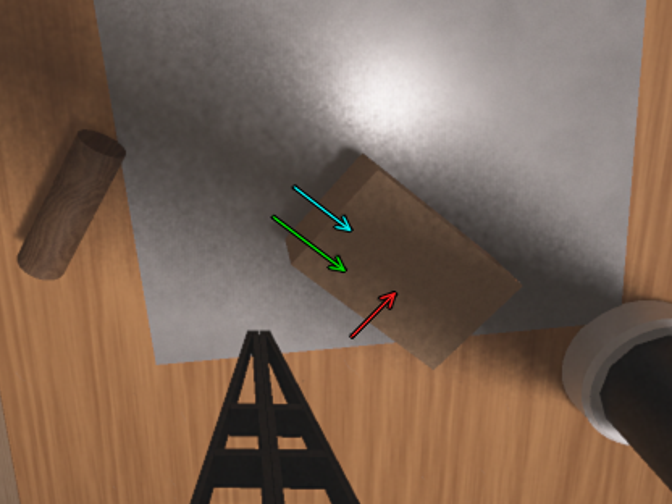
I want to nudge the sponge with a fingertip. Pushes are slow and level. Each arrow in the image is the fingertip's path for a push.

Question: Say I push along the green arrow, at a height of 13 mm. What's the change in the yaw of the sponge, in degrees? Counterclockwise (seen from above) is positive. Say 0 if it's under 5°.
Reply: 16
